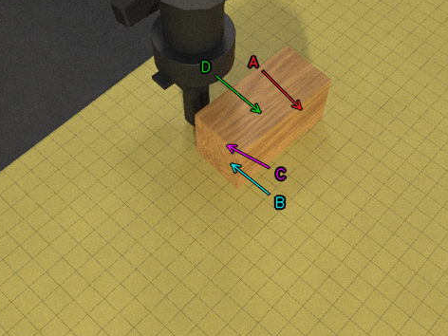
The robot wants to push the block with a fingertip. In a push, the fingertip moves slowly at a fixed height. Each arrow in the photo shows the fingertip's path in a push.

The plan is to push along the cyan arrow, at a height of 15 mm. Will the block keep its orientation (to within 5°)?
No
